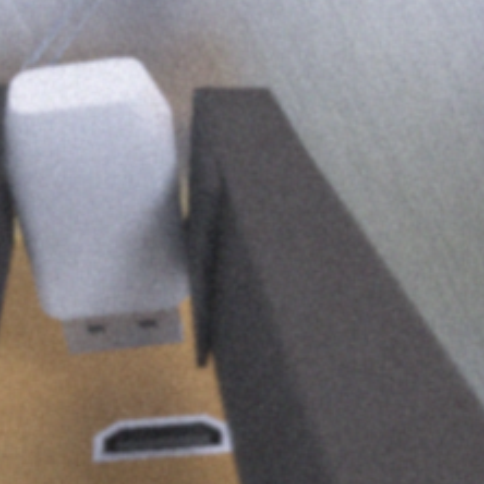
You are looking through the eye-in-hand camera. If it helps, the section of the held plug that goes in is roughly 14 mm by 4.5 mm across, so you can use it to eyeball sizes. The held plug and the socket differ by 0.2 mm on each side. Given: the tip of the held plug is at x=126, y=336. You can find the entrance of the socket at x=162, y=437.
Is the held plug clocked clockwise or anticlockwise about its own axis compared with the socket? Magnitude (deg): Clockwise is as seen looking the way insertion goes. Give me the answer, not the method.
2° anticlockwise

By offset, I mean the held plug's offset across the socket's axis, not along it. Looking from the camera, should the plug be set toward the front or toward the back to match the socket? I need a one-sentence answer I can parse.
It should be set toward the front.

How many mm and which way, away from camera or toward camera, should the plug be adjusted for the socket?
8.1 mm toward the camera.

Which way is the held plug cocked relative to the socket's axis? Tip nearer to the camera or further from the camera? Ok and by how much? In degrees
14° further

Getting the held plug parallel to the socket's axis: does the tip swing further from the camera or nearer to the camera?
nearer
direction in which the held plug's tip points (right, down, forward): [0.15, 0.75, 0.65]
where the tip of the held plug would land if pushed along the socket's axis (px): x=135, y=399
